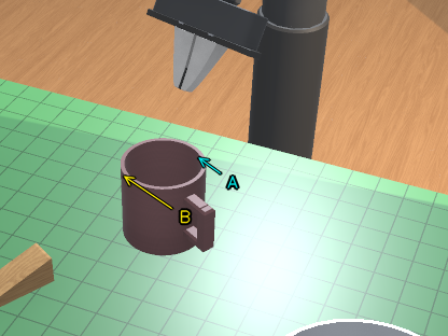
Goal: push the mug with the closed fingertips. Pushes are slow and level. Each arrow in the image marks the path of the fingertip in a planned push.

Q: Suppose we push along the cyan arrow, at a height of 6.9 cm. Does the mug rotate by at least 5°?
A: Yes.
